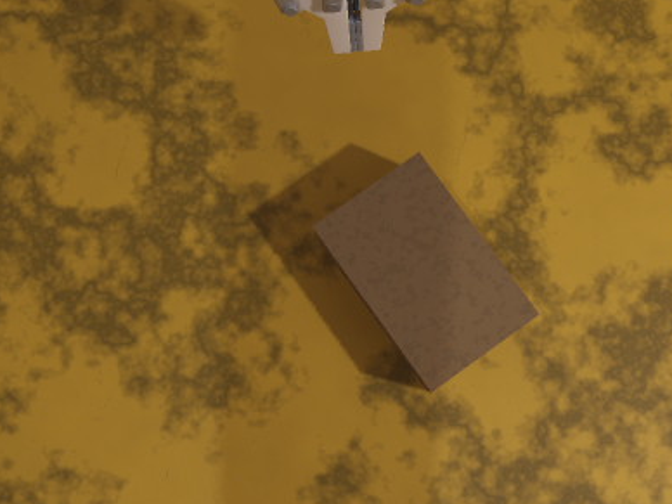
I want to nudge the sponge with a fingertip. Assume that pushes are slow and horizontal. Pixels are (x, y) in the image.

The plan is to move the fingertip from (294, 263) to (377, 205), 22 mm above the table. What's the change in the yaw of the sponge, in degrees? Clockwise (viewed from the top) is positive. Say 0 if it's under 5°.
31
